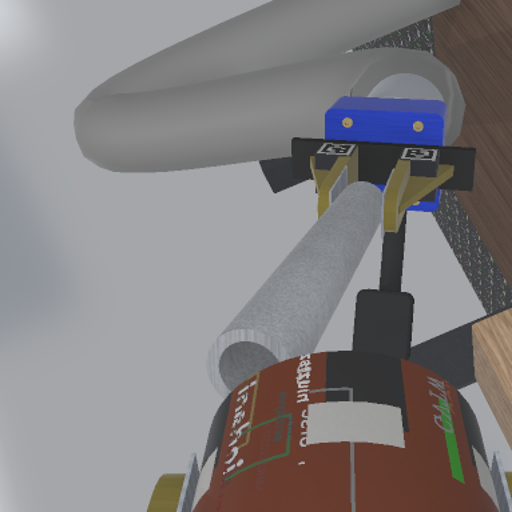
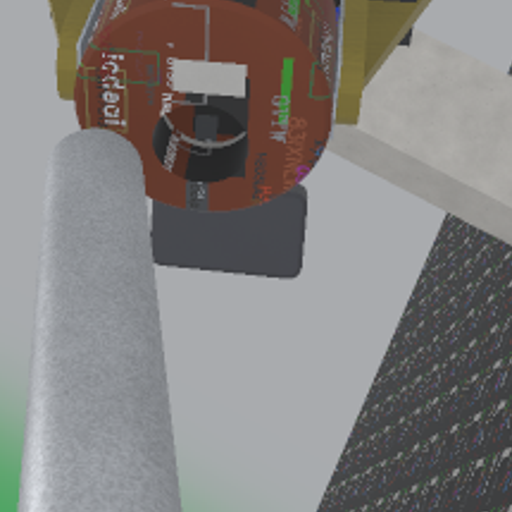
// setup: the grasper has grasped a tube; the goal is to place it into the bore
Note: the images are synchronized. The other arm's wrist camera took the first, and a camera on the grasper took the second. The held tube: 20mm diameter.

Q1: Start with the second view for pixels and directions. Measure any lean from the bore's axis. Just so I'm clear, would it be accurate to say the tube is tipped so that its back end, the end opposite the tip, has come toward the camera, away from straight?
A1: Yes
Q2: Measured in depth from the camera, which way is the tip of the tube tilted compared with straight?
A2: Away from the camera
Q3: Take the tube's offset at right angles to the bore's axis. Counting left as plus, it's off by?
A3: 19.6 mm
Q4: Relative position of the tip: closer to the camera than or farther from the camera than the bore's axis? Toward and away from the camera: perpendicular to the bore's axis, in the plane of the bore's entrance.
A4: farther
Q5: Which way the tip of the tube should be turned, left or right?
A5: It should be turned to the right.
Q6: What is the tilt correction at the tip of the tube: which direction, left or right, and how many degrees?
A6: Right, 9°
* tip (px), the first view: (250, 371)
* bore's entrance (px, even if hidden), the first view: (346, 420)
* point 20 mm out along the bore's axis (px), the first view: (345, 348)
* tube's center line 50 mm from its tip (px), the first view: (312, 279)
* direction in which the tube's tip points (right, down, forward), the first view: [-0.21, 0.27, -0.94]
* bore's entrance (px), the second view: (200, 144)
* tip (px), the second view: (94, 173)
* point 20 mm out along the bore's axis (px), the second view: (187, 204)
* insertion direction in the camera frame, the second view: [0.19, -0.59, 0.78]
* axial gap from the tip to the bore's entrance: 12.7 mm
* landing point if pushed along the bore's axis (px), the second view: (106, 137)
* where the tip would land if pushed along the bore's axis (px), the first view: (242, 419)
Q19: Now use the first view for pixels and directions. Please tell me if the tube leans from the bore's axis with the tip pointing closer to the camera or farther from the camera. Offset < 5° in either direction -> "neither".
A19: closer
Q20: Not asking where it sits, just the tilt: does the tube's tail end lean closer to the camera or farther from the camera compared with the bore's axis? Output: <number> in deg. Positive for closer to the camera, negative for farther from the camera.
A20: -12
